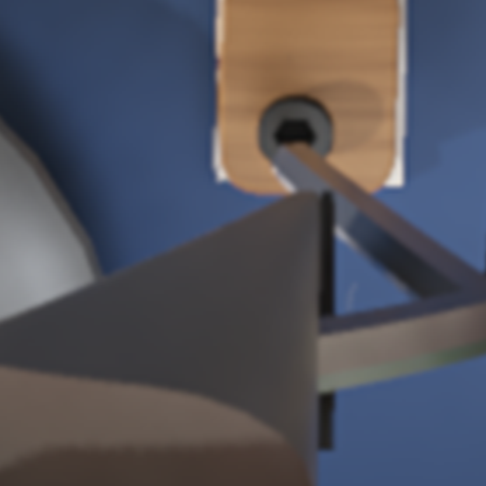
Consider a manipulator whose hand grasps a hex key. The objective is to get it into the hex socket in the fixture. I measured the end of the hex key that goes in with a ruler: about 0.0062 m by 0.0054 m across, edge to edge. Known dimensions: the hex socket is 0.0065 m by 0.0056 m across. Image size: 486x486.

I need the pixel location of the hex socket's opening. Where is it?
(295, 136)
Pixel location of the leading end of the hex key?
(292, 162)
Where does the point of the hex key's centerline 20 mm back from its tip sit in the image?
(350, 211)
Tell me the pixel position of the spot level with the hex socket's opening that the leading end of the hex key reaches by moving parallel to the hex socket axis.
(294, 142)
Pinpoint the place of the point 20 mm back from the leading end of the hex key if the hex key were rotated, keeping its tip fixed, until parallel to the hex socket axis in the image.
(285, 212)
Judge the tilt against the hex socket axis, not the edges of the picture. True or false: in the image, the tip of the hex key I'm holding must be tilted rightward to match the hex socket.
True
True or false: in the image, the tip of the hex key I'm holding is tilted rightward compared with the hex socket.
False
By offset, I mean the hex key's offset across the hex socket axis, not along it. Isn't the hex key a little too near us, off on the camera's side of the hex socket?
No
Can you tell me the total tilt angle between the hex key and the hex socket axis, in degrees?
21
